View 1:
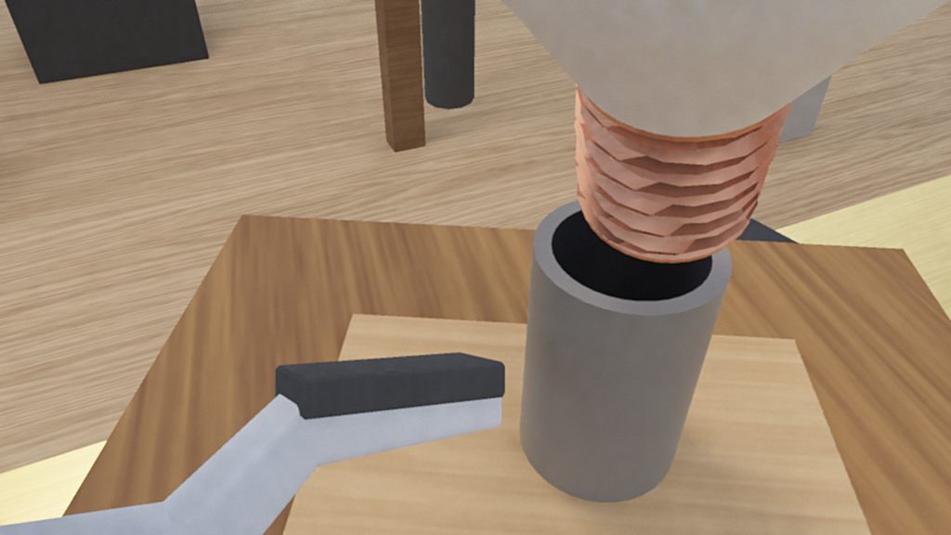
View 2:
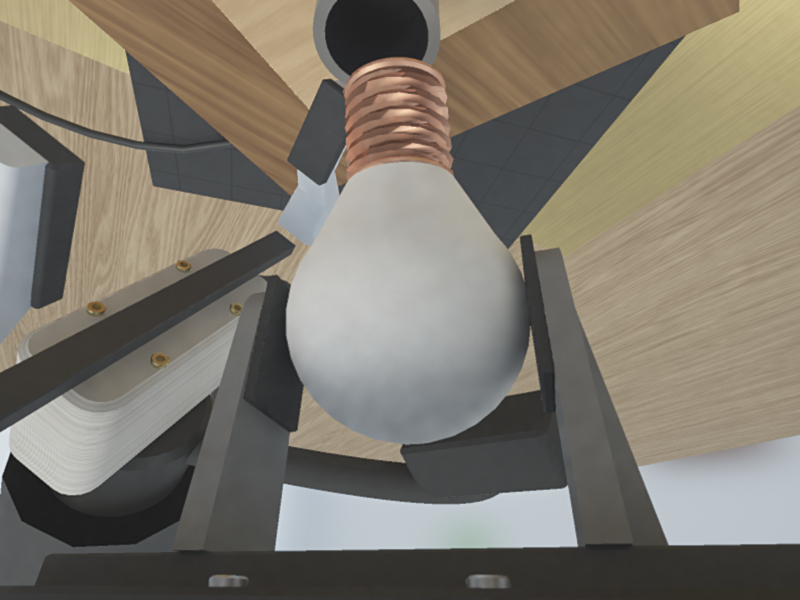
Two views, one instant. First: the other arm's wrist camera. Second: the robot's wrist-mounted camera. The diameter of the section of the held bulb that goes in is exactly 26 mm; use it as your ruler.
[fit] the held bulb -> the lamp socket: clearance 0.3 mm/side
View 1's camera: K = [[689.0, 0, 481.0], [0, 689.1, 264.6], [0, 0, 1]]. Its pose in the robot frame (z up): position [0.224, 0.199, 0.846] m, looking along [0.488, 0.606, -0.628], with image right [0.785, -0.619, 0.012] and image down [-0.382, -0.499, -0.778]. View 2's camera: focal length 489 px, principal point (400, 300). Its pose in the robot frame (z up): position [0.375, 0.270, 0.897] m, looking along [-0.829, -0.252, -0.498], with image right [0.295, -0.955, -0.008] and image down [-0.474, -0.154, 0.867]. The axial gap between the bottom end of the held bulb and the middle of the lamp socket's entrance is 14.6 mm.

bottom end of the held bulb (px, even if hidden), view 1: (664, 194)
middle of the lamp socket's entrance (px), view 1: (630, 248)
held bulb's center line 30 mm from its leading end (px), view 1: (690, 25)
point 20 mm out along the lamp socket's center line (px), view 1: (650, 142)
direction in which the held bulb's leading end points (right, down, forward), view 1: [0.13, 0.54, 0.83]
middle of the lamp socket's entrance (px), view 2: (376, 39)
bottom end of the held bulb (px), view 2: (395, 89)
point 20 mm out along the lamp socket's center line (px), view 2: (374, 89)
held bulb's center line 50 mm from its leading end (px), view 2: (406, 285)
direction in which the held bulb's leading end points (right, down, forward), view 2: [-0.05, -0.98, 0.18]
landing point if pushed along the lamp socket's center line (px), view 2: (395, 52)
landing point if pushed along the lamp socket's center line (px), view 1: (648, 270)
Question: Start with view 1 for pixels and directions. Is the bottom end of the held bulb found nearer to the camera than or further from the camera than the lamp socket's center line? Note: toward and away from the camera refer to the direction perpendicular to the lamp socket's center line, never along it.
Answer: nearer
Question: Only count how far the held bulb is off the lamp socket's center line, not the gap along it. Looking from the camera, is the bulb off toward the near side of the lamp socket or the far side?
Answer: Near side
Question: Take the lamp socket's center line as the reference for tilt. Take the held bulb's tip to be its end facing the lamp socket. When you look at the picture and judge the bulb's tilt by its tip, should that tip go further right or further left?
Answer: The tip should go further left.
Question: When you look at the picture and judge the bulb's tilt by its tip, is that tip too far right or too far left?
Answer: The tip is too far right.
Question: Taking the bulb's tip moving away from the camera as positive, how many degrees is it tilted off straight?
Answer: 19.4°
